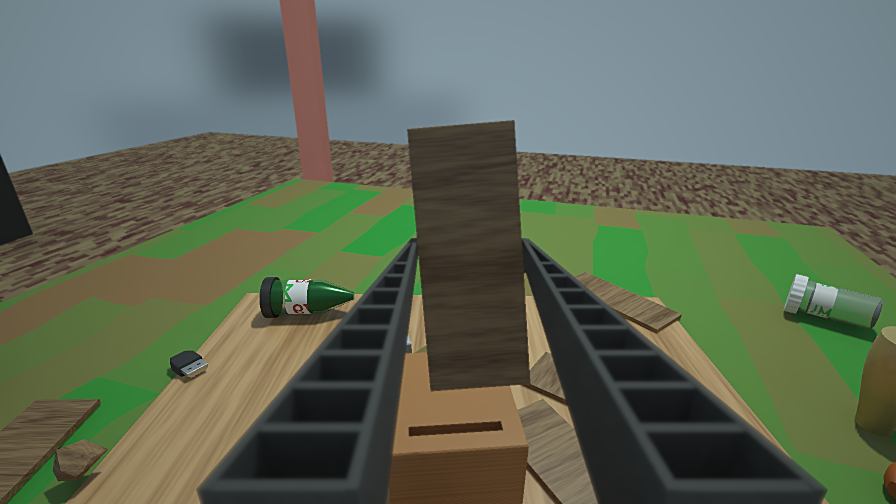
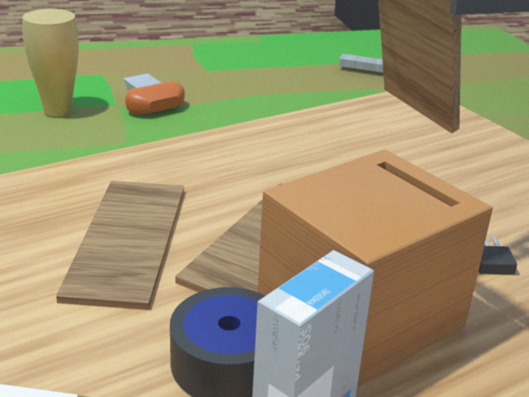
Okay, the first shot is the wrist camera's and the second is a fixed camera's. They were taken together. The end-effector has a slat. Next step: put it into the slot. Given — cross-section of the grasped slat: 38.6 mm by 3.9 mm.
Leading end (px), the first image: (480,385)
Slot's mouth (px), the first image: (455,428)
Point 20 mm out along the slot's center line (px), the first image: (456,391)
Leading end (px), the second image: (420,108)
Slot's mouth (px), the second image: (416,183)
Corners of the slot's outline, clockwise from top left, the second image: (376,164), (385,161), (460,202), (451,206)
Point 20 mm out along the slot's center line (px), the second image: (424,137)
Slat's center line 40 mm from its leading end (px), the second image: (418,19)
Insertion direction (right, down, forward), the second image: [-0.05, 0.86, 0.51]
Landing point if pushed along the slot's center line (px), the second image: (410,170)
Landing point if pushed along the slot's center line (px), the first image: (477,437)
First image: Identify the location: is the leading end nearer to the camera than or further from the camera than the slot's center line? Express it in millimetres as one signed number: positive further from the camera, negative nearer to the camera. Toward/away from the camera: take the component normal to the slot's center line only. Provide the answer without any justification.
-4
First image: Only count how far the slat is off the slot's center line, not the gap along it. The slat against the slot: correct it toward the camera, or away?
away
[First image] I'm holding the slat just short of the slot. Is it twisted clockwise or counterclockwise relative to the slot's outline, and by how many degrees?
Clockwise, 5 degrees.
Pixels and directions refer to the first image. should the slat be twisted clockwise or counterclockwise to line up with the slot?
counterclockwise
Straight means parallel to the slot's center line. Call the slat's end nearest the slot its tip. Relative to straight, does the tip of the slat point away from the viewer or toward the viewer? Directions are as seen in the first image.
toward
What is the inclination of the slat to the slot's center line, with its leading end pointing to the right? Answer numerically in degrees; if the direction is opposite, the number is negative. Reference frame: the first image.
6
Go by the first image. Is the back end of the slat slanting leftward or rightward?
It slants leftward.
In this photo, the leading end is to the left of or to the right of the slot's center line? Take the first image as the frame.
Right
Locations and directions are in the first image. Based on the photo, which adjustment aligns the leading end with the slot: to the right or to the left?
Left
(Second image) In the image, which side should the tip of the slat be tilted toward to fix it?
Left
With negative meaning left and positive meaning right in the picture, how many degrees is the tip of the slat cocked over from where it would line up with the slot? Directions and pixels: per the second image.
8°
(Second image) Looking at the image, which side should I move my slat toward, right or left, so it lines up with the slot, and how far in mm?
Right, 3 mm
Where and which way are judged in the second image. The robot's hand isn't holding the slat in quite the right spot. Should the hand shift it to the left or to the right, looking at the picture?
It should shift it to the right.
